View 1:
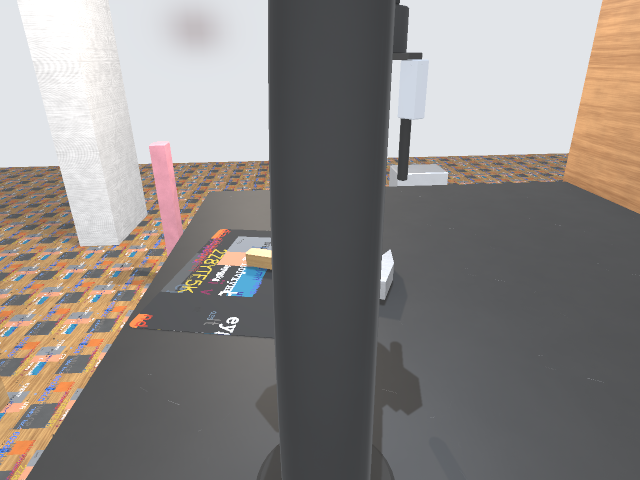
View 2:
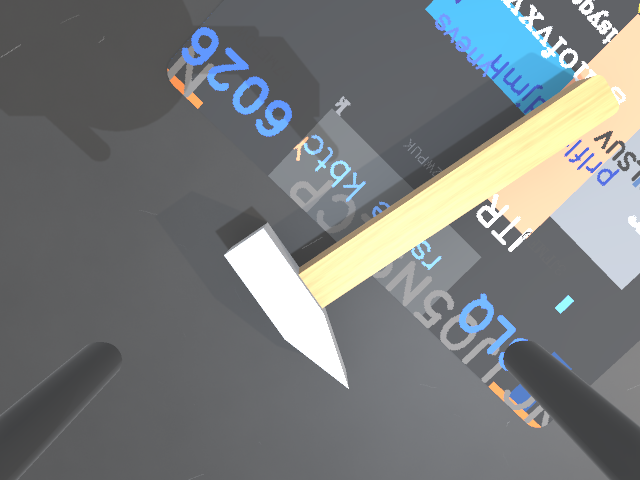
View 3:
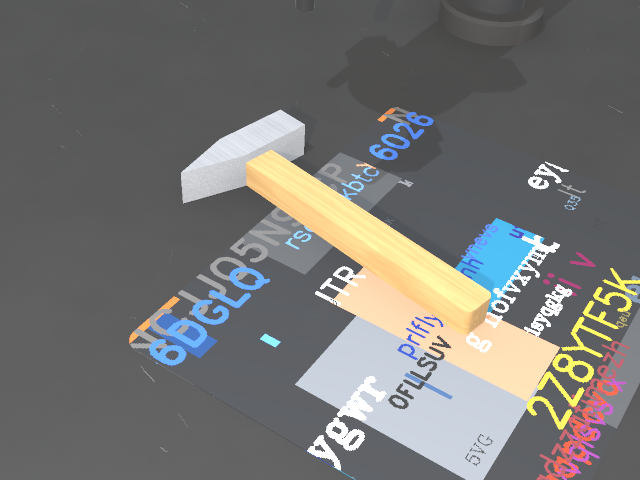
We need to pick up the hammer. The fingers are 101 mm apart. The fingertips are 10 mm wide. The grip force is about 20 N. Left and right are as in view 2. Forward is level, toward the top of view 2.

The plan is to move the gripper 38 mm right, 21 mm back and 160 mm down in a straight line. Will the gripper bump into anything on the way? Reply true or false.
true
